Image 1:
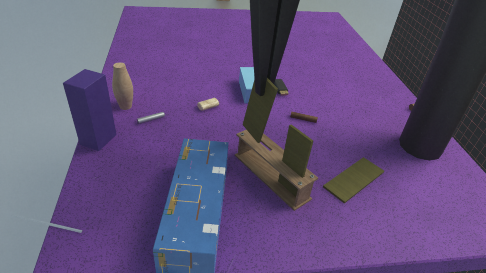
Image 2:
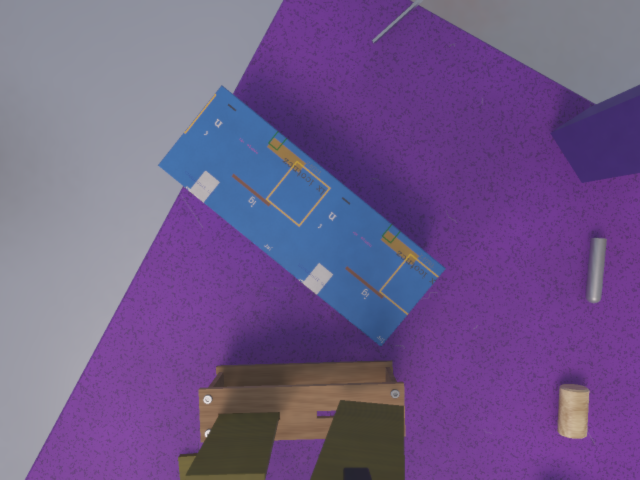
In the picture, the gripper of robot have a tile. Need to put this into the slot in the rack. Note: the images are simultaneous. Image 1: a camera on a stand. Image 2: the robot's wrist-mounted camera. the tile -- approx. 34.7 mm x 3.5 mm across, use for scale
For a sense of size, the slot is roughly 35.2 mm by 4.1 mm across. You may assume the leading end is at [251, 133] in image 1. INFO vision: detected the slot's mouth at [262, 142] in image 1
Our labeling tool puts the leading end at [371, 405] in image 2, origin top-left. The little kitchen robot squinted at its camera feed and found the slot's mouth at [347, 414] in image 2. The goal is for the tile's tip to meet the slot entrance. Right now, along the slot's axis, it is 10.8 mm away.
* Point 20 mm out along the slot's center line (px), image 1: [264, 130]
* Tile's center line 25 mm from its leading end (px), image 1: [255, 120]
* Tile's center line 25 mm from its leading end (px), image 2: [367, 427]
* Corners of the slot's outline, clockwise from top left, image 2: [316, 411], [378, 409], [378, 416], [317, 418]
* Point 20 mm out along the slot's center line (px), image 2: [350, 432]
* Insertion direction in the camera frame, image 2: [0.01, -0.03, 1.00]
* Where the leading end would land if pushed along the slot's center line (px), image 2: [369, 397]
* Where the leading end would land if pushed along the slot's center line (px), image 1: [250, 140]
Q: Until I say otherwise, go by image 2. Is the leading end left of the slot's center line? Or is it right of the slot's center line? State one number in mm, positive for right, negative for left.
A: 14.1
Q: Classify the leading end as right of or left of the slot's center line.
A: Right
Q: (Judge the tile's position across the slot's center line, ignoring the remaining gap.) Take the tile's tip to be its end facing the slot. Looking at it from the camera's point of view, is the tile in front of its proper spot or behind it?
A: front
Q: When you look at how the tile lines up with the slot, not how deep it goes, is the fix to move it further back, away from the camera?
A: Yes
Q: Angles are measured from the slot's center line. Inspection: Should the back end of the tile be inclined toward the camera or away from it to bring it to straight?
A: The back end should be inclined 4° away from the camera.
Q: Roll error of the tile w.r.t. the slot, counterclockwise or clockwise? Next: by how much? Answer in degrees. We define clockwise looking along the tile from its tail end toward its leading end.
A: 2° clockwise
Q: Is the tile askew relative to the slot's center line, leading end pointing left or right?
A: Right
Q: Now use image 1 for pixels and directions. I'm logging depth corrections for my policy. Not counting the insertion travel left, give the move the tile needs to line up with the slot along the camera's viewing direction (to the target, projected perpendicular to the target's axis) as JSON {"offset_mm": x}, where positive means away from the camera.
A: {"offset_mm": -2.4}
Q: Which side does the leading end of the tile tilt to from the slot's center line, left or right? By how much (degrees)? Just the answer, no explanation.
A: 7° left
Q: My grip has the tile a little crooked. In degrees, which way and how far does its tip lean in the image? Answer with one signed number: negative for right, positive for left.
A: 7°
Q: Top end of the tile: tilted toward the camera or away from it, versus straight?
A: Toward
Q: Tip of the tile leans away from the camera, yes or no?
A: Yes
